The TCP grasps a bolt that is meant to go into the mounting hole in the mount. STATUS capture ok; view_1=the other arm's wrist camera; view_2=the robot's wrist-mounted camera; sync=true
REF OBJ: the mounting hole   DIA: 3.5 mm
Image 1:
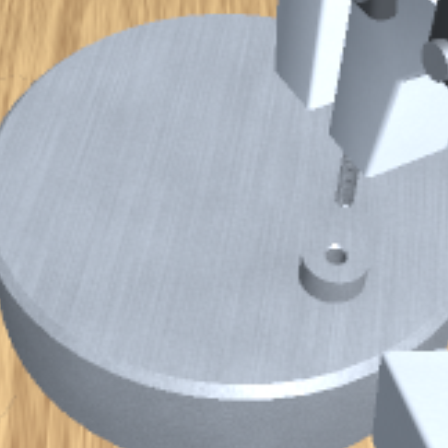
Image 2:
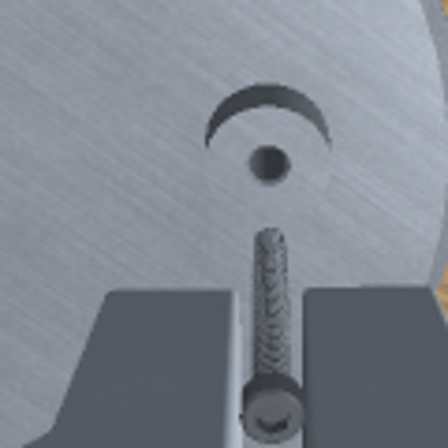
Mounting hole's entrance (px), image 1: [336, 254]
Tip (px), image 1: [344, 201]
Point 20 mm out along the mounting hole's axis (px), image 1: [352, 175]
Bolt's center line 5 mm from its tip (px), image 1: [347, 180]
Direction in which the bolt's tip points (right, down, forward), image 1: [0.02, 0.61, 0.79]
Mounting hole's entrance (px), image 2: [267, 165]
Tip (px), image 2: [270, 242]
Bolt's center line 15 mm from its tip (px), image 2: [271, 330]
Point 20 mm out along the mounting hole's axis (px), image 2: [268, 263]
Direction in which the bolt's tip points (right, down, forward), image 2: [-0.03, -0.39, 0.92]
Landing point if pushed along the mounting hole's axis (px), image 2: [269, 173]
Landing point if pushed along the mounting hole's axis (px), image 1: [332, 257]
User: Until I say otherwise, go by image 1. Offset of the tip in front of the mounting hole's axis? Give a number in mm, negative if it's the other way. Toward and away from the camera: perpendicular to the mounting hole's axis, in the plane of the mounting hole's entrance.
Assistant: 1
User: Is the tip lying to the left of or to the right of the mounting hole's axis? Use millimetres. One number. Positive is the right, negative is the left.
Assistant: 0
